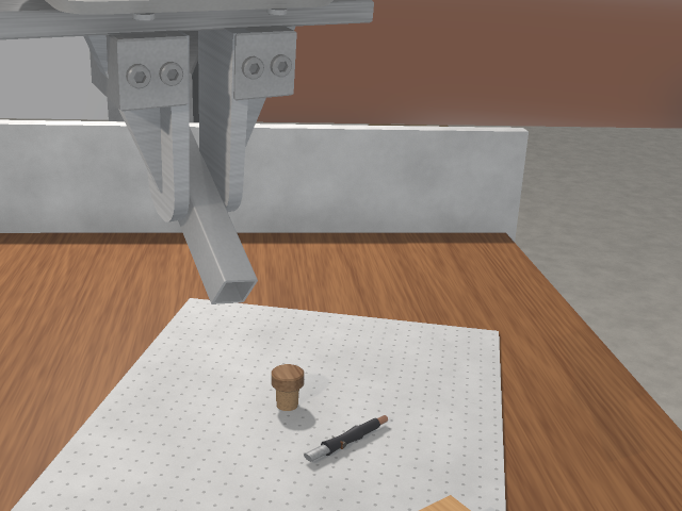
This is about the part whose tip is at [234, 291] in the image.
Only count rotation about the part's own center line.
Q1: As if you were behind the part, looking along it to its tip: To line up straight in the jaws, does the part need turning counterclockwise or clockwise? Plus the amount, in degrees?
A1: 12 deg clockwise

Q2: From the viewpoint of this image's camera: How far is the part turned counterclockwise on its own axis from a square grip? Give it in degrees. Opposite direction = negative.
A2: -12
